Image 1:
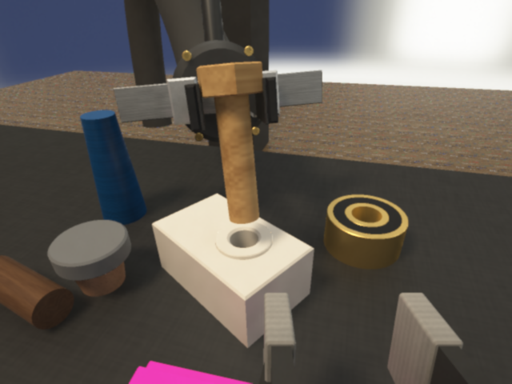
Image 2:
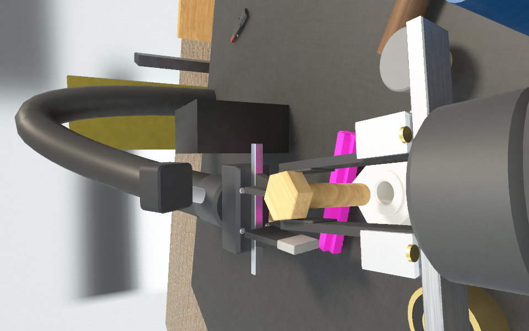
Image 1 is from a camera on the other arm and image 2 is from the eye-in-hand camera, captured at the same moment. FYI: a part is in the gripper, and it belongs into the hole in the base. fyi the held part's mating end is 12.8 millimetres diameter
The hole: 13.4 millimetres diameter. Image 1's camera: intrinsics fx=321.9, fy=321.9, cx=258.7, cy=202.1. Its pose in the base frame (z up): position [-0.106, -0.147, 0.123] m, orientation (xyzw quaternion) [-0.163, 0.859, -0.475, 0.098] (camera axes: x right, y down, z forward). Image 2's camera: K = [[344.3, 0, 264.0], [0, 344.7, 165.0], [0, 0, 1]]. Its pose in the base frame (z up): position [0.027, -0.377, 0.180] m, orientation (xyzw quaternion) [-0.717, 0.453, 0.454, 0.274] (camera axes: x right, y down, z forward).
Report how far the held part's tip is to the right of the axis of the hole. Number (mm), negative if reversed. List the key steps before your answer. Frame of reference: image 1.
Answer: Tip at x=244, y=217, hole at x=243, y=236
Gap along the axis ≈ 13.4 mm
Pushed straight in, it lands at x=245, y=242
Its miss has a component of 1.3 px to the right
Scale that way ≈ 2.21 px/mm
Offset = 1.3 / 2.21 = 0.6 mm
So: +0.6
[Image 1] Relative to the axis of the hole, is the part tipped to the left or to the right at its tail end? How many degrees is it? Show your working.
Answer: Tip at x=244, y=217
50 mm back along its center line: x=231, y=94
If it were straight, that would be at x=238, y=97
The difference has a component of 7.8 px to the left
At about 2.81 px/mm, that's 7.8 / 2.81 = 2.8 mm
Its tail end leans asin(2.8 / 50) = 3° that way, so its tip points to the right
So: 3° left
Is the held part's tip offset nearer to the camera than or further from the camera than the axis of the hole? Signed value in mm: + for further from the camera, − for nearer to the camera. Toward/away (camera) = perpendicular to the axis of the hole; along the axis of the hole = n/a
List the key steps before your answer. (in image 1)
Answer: Image 1: tip at x=244, y=217, hole at x=243, y=236
Image 2: tip at x=361, y=194, hole at x=383, y=192
Let g be the gap along the axis, d the offset away from image 1's camera, and s the offset to the right in image 1
s ≈ 0.6 mm
In image 1 it looks 8.2 mm out along the axis: 0.79 g + 0.62 d = 8.2
In image 2 it looks 12.2 mm out along the axis: 0.71 g - 0.7 d + 0.09 s = 12.2
Solving: g = 13.4 mm, d = -3.8 mm
So: -3.8
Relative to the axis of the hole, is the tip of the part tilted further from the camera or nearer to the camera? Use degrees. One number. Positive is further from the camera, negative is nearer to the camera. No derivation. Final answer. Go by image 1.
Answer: -11
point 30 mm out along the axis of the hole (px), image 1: x=241, y=178
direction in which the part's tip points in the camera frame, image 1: [0.08, 0.93, 0.36]
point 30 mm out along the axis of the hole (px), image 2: x=342, y=195
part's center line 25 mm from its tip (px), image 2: x=331, y=195
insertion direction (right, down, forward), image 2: [0.90, -0.02, 0.44]
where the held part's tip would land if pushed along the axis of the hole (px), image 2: x=378, y=193
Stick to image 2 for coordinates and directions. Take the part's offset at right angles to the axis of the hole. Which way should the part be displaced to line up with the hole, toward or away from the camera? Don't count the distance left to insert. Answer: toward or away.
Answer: toward
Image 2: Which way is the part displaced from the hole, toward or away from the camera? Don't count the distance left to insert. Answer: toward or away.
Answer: away
